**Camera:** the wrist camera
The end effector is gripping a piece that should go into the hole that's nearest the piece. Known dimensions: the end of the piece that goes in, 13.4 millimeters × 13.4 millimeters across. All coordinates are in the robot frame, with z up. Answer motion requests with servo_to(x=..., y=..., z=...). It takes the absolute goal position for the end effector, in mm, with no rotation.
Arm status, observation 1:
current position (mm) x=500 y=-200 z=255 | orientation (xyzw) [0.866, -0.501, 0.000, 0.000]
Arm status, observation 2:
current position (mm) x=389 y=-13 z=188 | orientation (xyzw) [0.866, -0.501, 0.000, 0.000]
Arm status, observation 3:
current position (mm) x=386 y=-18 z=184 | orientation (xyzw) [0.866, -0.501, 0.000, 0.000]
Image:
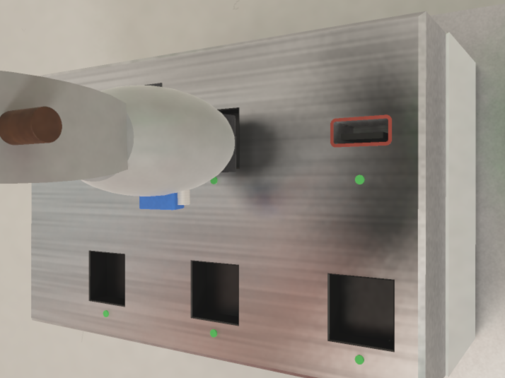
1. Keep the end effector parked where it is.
servo_to(x=386, y=-18, z=184)

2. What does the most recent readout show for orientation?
[0.866, -0.501, 0.000, 0.000]

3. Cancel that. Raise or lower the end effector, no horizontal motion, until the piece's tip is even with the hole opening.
servo_to(x=386, y=-18, z=181)
